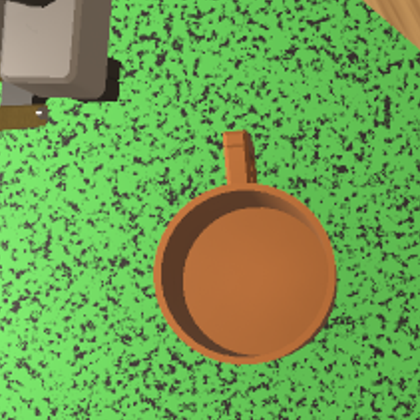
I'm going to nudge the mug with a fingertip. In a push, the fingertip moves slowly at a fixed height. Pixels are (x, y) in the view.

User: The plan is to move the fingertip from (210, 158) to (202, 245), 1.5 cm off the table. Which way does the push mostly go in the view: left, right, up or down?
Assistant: down

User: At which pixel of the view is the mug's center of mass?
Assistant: (251, 267)

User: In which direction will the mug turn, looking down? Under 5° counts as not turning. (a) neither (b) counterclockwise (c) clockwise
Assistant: b
